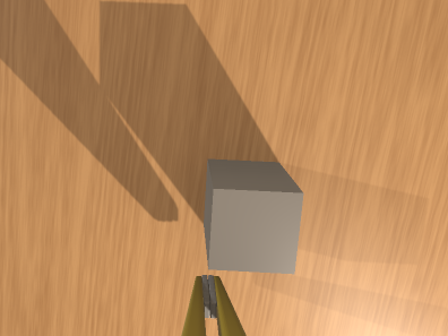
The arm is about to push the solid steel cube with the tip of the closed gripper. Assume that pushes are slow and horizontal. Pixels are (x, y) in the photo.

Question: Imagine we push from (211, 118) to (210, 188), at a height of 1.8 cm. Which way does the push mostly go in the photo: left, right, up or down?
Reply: down

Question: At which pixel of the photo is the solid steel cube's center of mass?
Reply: (246, 211)

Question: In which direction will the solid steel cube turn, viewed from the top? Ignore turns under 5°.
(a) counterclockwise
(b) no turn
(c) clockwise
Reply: a
